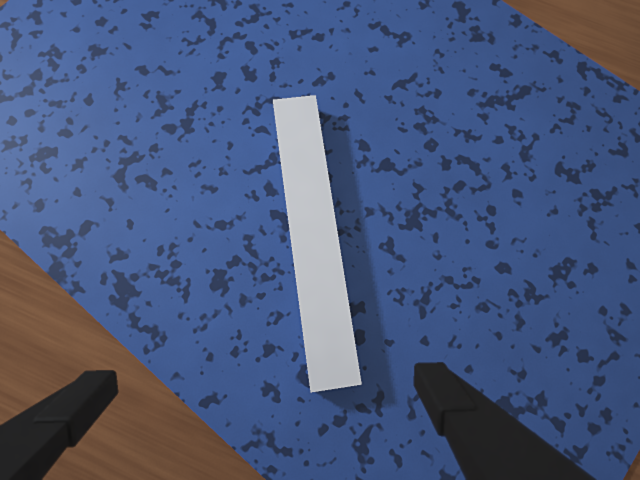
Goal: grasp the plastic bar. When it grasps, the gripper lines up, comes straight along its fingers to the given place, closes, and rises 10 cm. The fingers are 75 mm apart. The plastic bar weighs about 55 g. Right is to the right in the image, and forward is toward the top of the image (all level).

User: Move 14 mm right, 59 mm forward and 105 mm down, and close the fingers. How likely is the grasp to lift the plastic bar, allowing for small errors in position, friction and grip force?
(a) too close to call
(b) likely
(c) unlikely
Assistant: a
